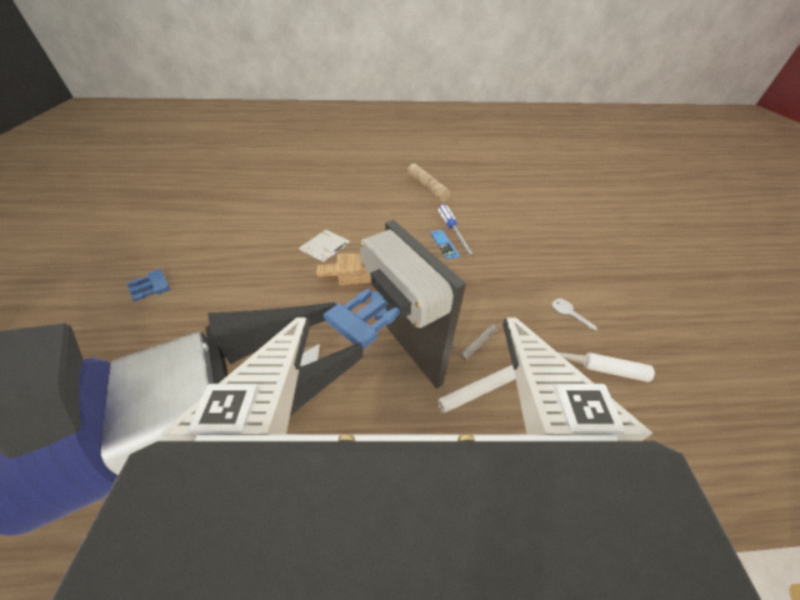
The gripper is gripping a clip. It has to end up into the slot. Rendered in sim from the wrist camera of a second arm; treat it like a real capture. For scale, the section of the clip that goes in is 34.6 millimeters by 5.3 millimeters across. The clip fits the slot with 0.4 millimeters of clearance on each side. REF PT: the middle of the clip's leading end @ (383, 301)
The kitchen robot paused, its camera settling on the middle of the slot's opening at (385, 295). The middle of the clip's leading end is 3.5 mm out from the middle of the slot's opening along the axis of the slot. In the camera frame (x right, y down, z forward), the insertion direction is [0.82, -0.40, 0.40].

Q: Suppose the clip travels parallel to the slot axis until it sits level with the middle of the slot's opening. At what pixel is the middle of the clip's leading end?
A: (387, 299)
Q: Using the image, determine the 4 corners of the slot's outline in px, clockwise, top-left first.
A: (372, 277), (399, 307), (399, 313), (372, 283)
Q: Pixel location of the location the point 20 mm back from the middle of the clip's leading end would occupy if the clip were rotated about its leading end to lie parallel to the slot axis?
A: (358, 312)
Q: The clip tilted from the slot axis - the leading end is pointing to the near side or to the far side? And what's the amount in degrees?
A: 7 degrees to the far side
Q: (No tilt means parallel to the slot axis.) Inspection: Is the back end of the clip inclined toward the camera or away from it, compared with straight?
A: The back end is inclined 7° toward the camera.
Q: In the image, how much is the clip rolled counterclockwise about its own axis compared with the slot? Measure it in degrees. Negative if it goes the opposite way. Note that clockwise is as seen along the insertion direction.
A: 4
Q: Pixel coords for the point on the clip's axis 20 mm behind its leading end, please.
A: (361, 317)
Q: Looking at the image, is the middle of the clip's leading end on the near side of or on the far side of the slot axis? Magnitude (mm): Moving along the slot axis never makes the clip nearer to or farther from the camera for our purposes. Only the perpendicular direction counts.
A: Can't tell exactly from this view: probably between 4.0 mm to the near side and 7.0 mm to the far side. I'd look again from closer, or from another side.
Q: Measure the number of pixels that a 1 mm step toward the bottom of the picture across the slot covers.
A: 1.4
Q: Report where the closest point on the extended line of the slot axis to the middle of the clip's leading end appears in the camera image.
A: (380, 297)
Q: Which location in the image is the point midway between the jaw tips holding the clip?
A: (349, 327)
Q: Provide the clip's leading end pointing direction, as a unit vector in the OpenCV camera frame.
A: [0.68, -0.54, 0.49]
